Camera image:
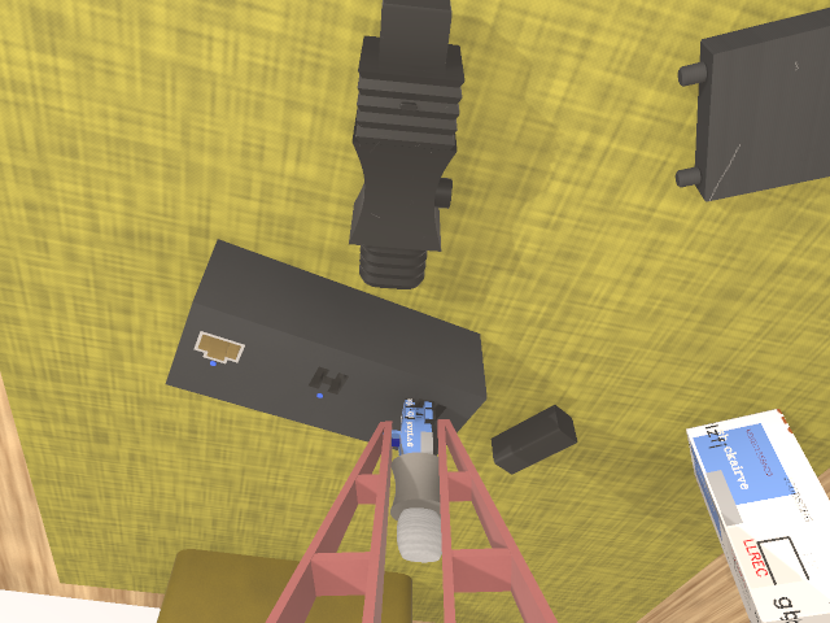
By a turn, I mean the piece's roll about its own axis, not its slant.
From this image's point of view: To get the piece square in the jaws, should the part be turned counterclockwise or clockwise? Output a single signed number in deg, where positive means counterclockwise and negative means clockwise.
12
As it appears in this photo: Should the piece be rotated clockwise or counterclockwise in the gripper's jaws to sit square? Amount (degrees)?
counterclockwise, 12°
